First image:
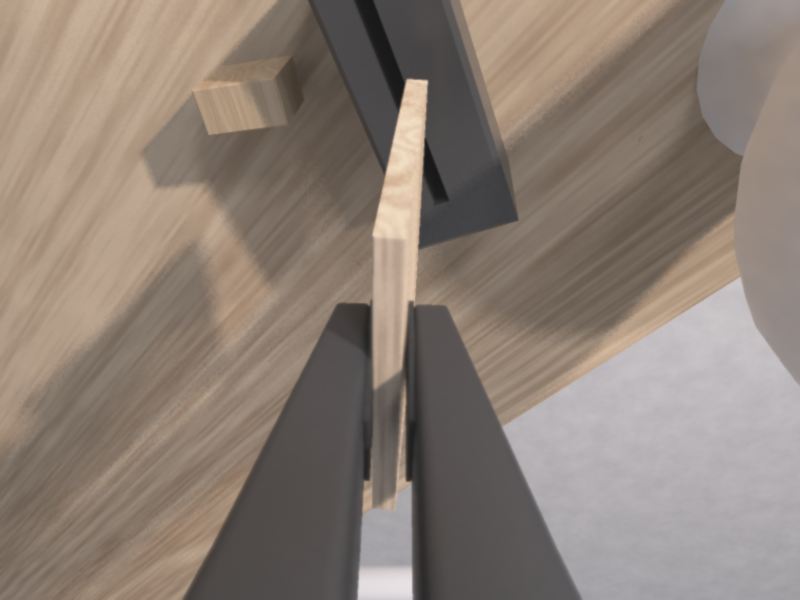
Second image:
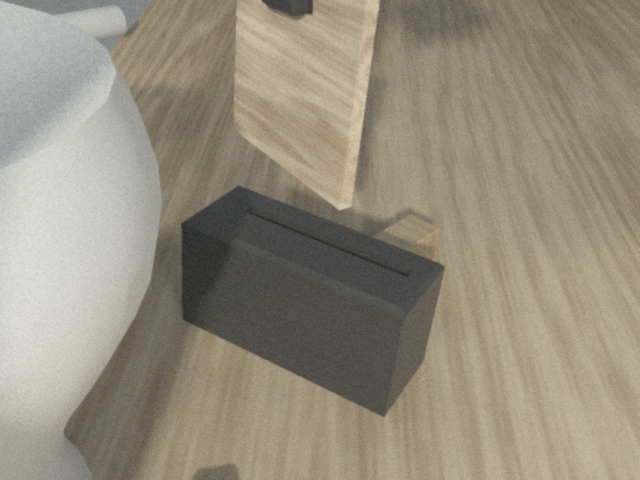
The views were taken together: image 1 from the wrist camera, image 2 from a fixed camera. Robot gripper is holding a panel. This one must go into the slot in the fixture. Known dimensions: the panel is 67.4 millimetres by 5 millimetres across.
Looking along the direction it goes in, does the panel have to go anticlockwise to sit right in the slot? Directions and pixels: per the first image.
Yes
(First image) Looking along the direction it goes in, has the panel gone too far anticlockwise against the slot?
No
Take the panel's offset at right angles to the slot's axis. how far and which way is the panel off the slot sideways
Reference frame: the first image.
7.1 mm right
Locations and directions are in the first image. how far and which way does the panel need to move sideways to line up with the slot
7.1 mm left
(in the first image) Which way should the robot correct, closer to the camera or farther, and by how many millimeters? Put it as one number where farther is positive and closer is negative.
-19.5 mm
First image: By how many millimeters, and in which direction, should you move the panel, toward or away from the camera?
19.5 mm toward the camera
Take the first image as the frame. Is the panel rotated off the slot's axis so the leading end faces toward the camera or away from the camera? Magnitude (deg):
0°
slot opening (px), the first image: (402, 103)
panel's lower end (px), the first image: (411, 203)
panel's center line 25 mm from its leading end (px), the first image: (405, 251)
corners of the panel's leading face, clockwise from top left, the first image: (407, 79), (427, 80), (415, 300), (399, 299)
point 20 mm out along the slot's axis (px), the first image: (397, 129)
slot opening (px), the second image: (325, 239)
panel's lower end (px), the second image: (287, 165)
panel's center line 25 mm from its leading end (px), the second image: (292, 100)
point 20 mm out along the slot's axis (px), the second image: (331, 191)
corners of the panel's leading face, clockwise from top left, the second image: (232, 129), (244, 127), (351, 206), (339, 210)
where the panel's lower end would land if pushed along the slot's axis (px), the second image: (283, 216)
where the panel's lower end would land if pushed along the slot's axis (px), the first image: (415, 169)
